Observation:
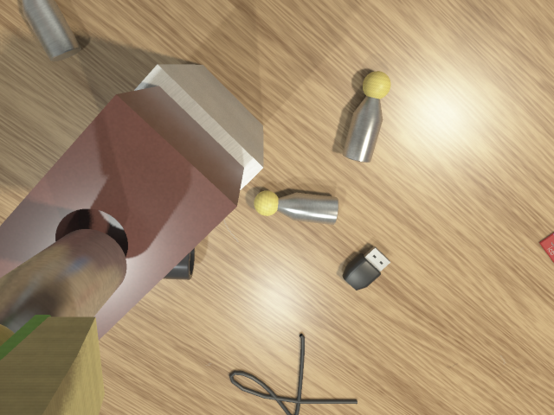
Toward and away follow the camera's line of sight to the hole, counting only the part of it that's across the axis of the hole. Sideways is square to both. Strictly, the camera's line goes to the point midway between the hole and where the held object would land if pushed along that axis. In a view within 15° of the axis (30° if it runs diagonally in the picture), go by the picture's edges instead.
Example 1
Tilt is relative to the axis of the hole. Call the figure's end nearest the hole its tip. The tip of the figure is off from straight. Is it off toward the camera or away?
away

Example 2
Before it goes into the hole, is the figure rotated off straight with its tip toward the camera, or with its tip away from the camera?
It's rotated with its tip away from the camera.

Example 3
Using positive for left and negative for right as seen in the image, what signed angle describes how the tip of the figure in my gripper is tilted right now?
-4.0°

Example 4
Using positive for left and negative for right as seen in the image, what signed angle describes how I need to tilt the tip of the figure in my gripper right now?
4.0°

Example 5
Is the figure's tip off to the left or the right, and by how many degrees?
The right, 4.0°

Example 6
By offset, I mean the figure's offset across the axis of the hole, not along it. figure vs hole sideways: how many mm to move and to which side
3.0 mm, left

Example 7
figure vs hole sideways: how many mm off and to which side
3.0 mm, right

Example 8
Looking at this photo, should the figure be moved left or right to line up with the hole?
It should be moved left.
